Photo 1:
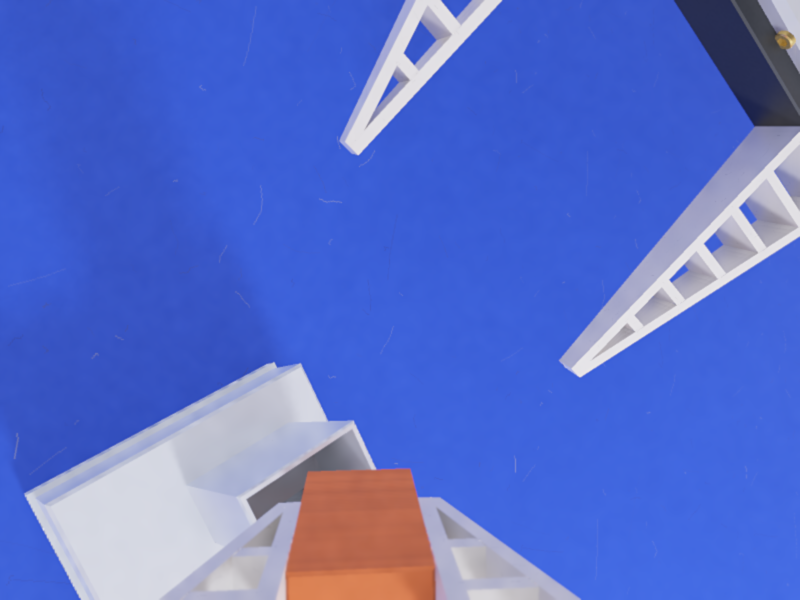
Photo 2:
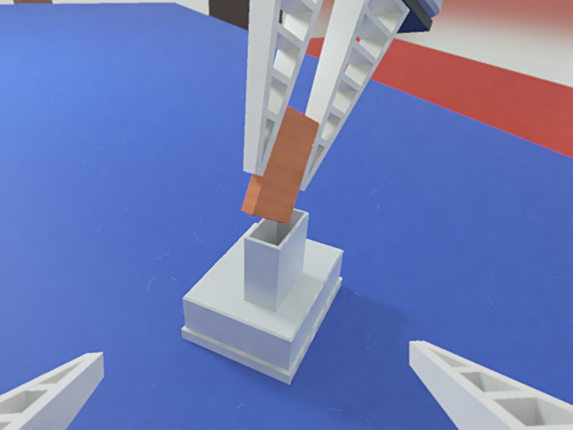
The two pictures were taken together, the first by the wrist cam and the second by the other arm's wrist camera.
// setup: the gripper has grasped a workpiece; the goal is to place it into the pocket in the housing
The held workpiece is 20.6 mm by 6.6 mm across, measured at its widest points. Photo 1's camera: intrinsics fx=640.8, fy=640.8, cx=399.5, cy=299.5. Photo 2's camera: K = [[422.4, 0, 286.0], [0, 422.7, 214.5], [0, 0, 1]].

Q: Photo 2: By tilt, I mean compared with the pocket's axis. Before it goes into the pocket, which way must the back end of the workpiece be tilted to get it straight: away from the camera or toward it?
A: The back end must be tilted 31° toward the camera.
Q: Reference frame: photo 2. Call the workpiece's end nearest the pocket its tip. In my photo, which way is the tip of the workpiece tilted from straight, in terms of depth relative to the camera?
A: Toward the camera
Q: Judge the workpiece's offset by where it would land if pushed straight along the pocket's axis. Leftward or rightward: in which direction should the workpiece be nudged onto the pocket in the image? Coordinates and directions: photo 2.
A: Rightward
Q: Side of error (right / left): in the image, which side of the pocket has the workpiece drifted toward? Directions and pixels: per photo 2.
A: Left
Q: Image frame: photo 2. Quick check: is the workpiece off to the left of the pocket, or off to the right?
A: It's off to the left.
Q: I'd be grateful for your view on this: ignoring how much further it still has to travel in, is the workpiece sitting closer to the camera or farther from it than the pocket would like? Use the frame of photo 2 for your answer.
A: closer
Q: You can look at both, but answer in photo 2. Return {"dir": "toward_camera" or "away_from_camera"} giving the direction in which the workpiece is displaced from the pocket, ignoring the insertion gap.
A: {"dir": "toward_camera"}
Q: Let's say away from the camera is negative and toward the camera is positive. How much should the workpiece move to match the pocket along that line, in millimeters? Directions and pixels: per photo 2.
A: -5 mm
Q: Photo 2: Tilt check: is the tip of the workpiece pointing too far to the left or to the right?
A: left
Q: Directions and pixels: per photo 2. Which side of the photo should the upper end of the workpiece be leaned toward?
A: The left.
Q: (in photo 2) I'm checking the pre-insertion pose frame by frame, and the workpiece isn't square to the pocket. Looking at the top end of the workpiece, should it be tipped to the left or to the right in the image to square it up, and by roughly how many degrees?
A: To the left, about 14°
